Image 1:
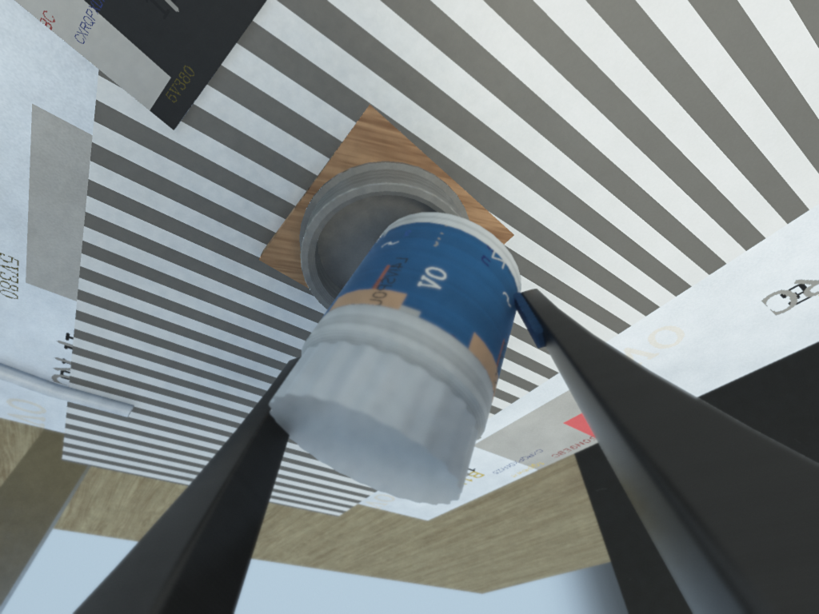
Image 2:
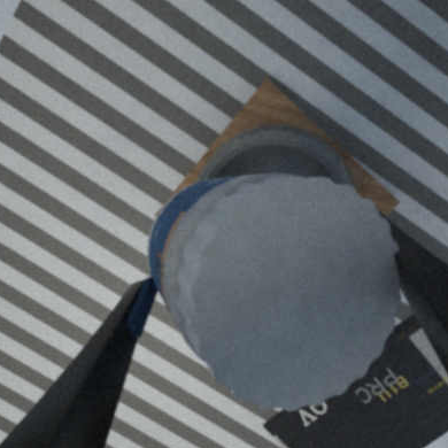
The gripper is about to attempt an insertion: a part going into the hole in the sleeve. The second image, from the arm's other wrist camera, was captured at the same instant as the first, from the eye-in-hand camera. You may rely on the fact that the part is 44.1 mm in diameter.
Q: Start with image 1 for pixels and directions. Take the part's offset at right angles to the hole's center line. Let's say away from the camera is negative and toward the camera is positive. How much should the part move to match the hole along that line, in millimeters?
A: -5 mm
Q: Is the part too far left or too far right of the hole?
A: right
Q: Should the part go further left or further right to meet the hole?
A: left
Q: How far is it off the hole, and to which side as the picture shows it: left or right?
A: 18 mm to the right
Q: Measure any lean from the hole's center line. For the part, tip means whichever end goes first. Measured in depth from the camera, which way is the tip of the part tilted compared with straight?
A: Toward the camera
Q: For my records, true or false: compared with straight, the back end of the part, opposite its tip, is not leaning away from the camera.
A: False
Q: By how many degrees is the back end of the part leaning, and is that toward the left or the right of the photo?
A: 26°, toward the left.
